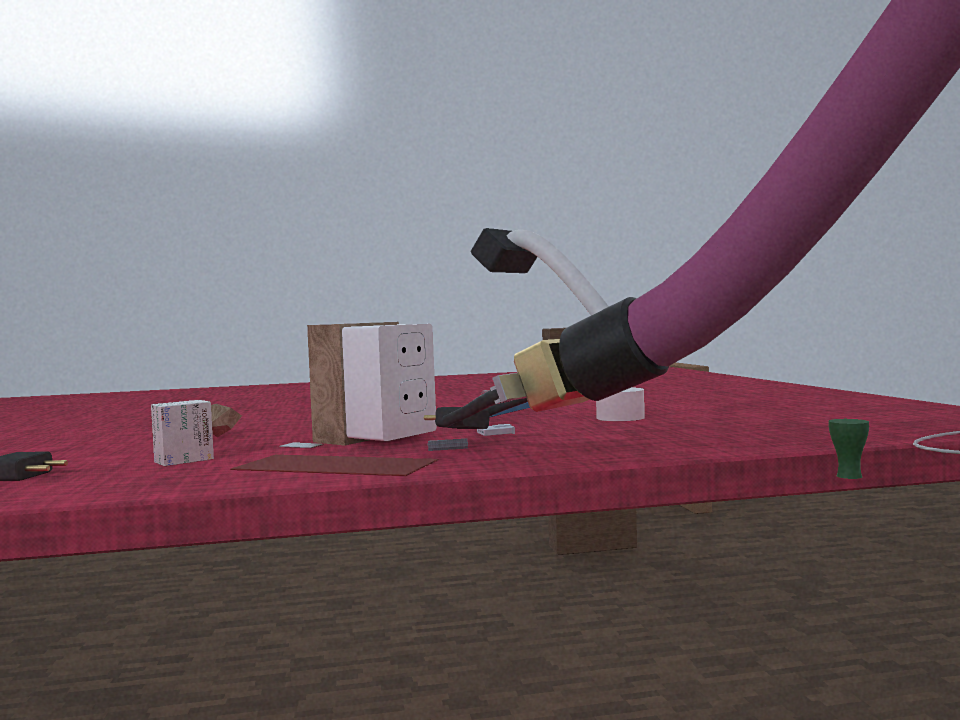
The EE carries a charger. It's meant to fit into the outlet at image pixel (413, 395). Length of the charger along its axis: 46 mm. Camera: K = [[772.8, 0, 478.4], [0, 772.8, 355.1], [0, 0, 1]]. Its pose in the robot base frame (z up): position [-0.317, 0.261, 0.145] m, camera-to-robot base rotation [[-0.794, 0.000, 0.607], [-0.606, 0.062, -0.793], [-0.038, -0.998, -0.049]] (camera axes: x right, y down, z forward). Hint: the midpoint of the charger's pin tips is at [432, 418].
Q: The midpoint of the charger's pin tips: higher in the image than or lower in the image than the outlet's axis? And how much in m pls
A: lower, 0.0182 m
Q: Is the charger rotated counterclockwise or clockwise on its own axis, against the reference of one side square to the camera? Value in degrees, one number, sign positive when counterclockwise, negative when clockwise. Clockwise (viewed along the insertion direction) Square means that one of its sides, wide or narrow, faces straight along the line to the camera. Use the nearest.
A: -5
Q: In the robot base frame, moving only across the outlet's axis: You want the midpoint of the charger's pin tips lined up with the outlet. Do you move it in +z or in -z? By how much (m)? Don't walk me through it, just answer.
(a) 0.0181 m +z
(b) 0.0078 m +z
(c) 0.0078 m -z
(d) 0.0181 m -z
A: a
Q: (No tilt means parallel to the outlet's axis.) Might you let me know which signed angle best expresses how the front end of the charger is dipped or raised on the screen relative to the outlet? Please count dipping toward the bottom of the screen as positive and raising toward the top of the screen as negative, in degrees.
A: +3°
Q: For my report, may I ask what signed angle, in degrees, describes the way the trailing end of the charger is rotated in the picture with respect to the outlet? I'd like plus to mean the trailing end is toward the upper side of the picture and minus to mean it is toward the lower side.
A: +3°
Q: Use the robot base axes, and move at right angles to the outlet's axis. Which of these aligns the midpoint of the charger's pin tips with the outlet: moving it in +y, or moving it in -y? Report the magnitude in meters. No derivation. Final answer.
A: -y, 0.0021 m
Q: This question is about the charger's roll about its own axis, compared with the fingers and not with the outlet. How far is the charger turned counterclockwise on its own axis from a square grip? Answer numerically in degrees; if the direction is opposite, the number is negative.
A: -11
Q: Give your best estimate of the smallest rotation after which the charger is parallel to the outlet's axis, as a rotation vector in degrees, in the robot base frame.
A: [0, -3, -2]
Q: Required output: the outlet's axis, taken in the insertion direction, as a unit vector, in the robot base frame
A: [1.00, 0.00, 0.00]
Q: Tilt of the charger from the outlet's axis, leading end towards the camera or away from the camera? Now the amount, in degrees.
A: towards, 1°
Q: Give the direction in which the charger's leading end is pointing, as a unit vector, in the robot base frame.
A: [1.00, 0.03, -0.05]
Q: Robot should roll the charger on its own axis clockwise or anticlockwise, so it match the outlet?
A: anticlockwise
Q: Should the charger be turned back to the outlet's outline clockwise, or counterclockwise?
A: counterclockwise
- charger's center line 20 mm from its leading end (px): [450, 418]
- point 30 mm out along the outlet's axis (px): [440, 397]
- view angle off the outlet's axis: 48°
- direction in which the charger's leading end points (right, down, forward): [-0.81, 0.05, 0.58]
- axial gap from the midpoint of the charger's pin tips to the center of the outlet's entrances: 0.0220 m
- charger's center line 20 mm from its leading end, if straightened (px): [450, 419]
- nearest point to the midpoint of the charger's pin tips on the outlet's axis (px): [432, 396]
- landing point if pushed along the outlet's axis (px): [412, 417]
